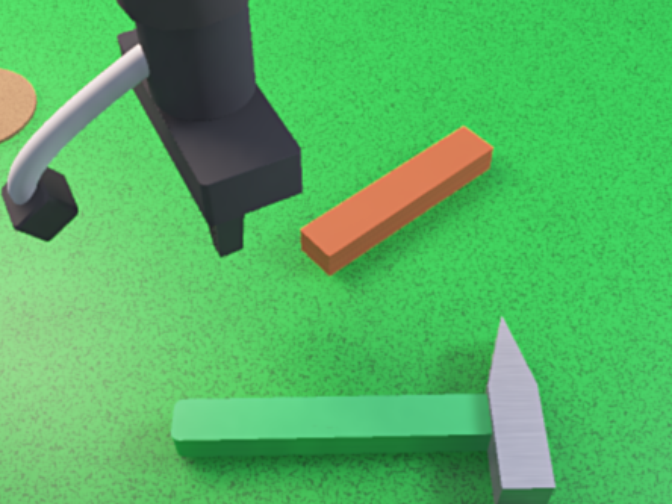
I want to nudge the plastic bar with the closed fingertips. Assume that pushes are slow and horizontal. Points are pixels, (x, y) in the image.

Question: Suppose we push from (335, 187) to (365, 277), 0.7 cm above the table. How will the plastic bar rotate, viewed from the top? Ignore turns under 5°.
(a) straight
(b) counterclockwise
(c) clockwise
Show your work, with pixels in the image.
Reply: In the image, it goes mostly down.
The center of mass is at (400, 197).
The push's line passes left of the center of mass.
Pushing down, left of the center of mass, turns it counterclockwise.
Answer: b
